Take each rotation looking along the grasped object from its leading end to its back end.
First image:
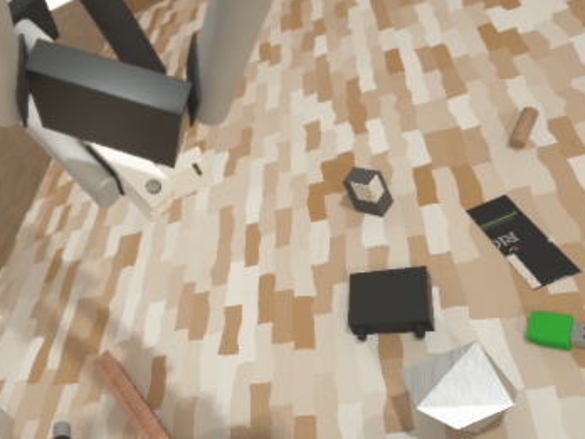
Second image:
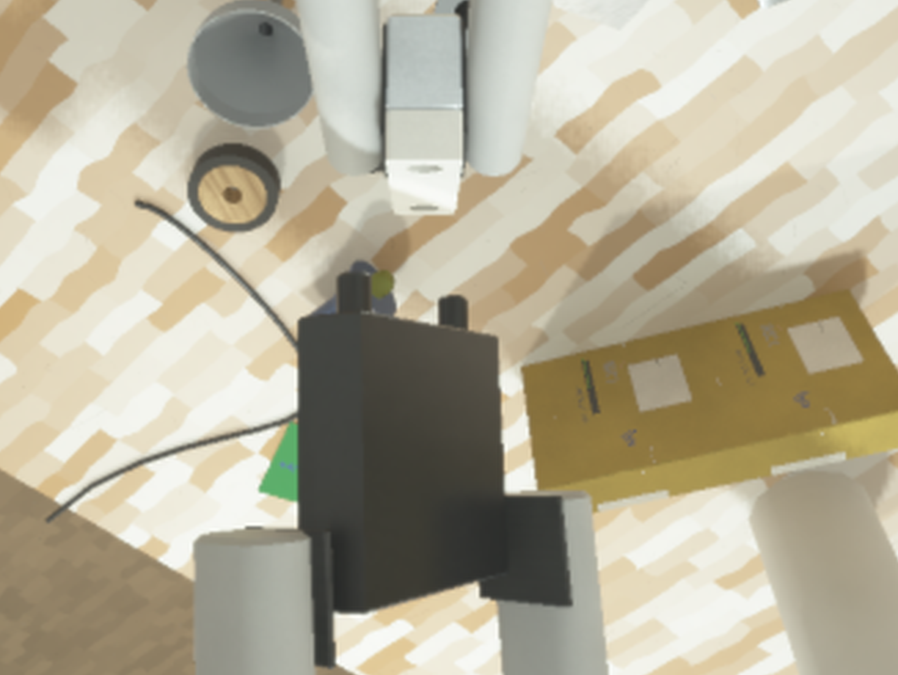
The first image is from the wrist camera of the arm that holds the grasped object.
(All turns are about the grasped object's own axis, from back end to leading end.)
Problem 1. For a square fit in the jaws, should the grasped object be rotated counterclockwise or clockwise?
Clockwise
